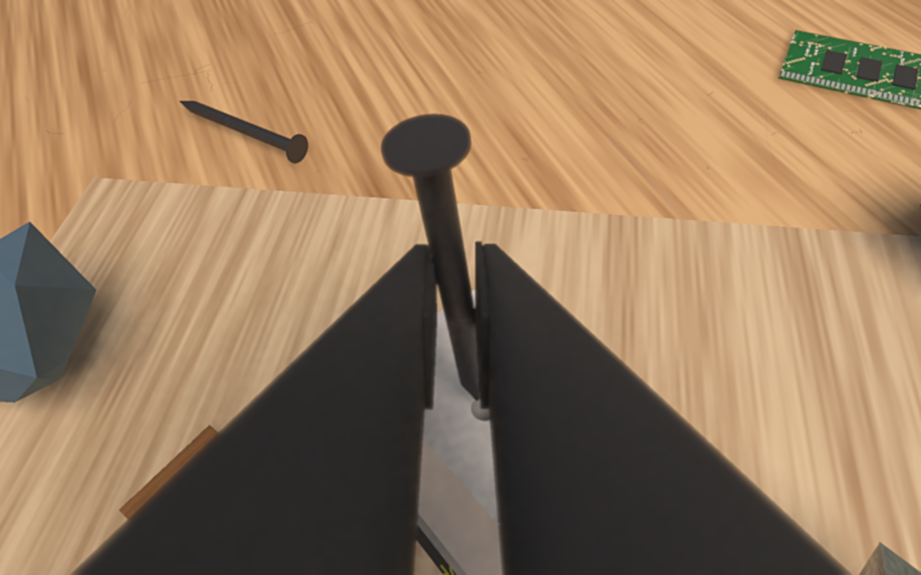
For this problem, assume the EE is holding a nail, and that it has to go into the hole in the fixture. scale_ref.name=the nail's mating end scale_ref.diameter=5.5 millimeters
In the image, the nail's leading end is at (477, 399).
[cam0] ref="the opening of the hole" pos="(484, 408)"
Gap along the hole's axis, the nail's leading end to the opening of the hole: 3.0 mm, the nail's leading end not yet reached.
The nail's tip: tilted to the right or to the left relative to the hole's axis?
right

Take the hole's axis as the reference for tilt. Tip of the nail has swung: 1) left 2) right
2

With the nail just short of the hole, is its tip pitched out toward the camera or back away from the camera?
Back away from the camera

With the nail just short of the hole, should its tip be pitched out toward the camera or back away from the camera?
Out toward the camera

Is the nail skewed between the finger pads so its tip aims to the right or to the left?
right
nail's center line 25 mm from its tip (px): (463, 330)
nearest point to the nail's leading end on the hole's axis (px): (485, 401)
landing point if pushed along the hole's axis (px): (476, 406)
